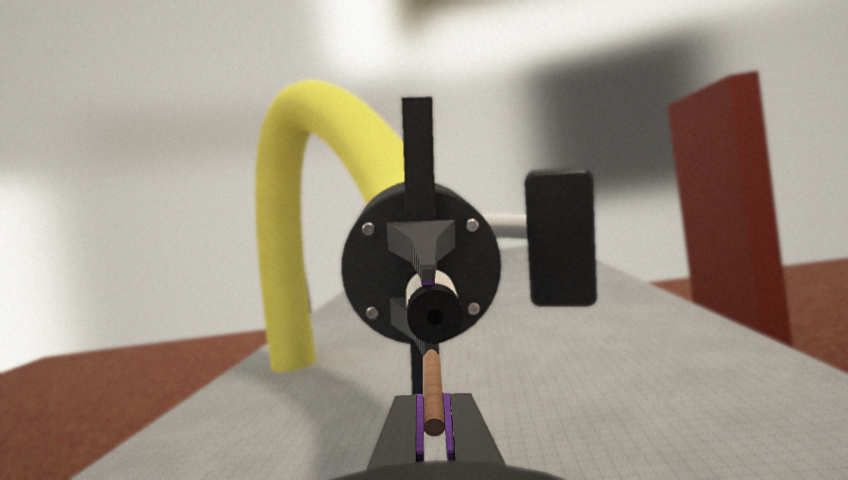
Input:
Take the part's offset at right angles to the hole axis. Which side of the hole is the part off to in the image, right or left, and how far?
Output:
Left, 2.7 mm

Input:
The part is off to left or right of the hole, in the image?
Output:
Left

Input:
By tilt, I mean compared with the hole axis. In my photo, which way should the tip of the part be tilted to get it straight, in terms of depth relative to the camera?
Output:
Away from the camera

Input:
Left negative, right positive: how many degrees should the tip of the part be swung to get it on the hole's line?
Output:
-3°

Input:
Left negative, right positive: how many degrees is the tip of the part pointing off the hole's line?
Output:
3°

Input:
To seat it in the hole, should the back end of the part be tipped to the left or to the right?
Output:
right

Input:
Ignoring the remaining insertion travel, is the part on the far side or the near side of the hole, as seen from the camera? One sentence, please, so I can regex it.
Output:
It is on the far side.
